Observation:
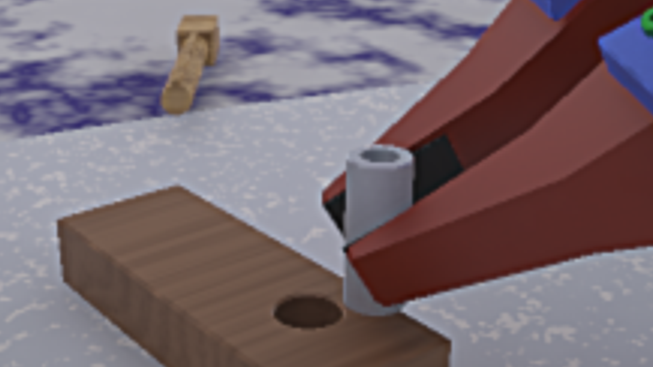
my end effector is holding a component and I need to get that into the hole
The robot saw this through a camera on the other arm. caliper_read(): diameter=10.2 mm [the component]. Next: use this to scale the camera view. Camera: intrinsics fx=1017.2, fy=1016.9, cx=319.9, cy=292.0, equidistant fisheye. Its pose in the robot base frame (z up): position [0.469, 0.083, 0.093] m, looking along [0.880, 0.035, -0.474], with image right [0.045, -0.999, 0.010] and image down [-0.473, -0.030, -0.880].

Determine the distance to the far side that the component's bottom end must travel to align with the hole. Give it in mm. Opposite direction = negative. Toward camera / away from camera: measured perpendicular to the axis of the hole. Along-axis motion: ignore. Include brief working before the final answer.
Tip at [374, 300], hole at [308, 310]
Gap along the axis ≈ 0.1 mm
Pushed straight in, it lands at [374, 300]
Its miss has a component of 10.9 px to the far side
Scale that way ≈ 3.04 px/mm
Offset = 10.9 / 3.04 = 3.6 mm
So: -3.6
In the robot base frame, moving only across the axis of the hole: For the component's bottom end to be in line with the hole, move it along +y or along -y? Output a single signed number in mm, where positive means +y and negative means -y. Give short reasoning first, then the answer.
Move right ≈ -10.6 mm, along [0.02, -1.00, 0.00]
Move to the far side ≈ -3.6 mm, along [1.00, 0.02, 0.00]
y: -10.6 × -1.0 + -3.6 × 0.02 = 10.5 mm
So: 10.5
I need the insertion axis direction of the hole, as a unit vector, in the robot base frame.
[0.00, 0.00, -1.00]
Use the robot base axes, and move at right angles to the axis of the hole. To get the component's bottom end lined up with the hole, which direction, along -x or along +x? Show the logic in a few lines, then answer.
Move right ≈ -10.6 mm, along [0.02, -1.00, 0.00]
Move to the far side ≈ -3.6 mm, along [1.00, 0.02, 0.00]
x: -10.6 × 0.02 + -3.6 × 1.0 = -3.8 mm
So: -x
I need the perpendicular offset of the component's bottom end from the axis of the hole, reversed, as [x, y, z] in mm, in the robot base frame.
[-3.8, 10.5, 0.0]
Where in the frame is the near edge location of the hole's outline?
[307, 327]
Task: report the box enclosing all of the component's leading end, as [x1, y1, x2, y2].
[343, 285, 406, 315]
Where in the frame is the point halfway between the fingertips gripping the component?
[348, 250]
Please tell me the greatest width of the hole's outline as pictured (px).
68 px
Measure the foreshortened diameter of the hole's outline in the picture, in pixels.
33 px
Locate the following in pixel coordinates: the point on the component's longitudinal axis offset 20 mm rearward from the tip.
[379, 184]
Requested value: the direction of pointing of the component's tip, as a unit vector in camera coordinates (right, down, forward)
[-0.01, 0.88, 0.47]
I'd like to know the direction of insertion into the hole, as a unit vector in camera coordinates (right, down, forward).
[-0.01, 0.88, 0.47]
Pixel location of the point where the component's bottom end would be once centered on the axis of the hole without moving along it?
[308, 309]
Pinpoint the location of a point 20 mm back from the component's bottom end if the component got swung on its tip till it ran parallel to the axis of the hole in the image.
[379, 184]
